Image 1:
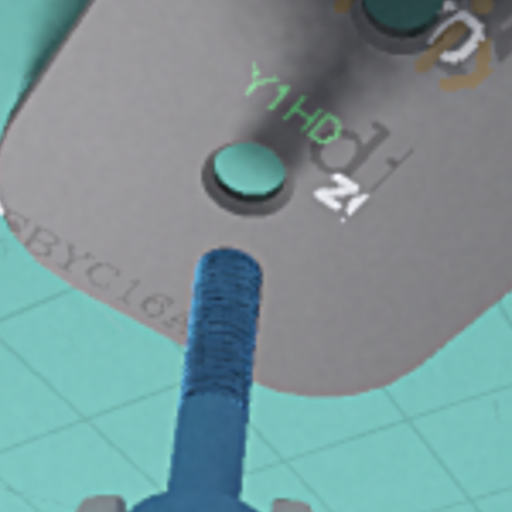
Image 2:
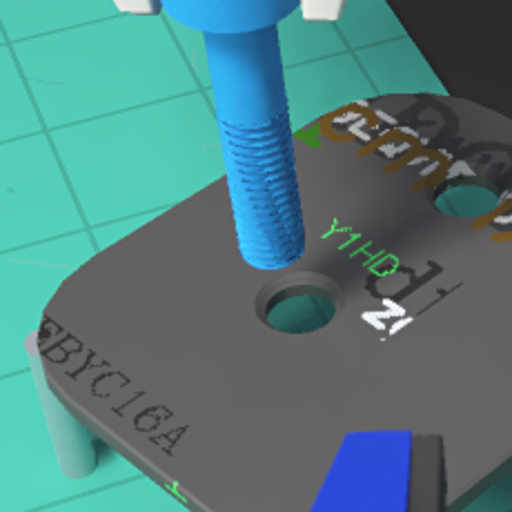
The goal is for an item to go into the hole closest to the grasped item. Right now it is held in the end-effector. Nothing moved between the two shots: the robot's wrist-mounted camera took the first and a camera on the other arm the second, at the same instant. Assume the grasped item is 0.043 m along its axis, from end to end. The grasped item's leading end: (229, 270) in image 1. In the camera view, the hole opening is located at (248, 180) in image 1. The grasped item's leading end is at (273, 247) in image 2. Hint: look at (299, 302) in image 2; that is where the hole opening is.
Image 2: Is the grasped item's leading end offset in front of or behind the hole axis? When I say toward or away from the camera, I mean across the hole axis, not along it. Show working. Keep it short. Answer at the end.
Image 2: tip at (273, 247), hole at (299, 302)
Image 1: tip at (229, 270), hole at (248, 180)
Let g be the gap along the axis, d the offset away from image 2's camera, and s the offset to the right in image 2
s ≈ -2.3 mm
In image 2 it looks 6.7 mm out along the axis: 0.73 g + 0.68 d = 6.7
In image 1 it looks 10.4 mm out along the axis: 0.63 g - 0.69 d - 0.34 s = 10.4
Solving: g = 12.0 mm, d = -3.0 mm
So: in front
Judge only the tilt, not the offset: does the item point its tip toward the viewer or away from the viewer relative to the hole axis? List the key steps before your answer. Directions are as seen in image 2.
Tip at (273, 247)
30 mm back along its center line: (242, 44)
If it were straight, that would be at (242, 36)
The difference has a component of 7.4 px toward the viewer
At about 5.53 px/mm, that's 7.4 / 5.53 = 1.3 mm
Its rear end leans asin(1.3 / 30) = 2° that way, so its tip points away from the viewer
So: away
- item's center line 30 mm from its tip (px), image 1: (206, 475)
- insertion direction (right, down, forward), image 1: [0.03, -0.82, 0.57]
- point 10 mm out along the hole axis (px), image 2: (291, 241)
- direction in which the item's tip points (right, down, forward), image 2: [0.00, 0.64, 0.77]
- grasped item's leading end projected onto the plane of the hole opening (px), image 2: (283, 320)
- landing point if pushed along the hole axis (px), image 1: (239, 203)
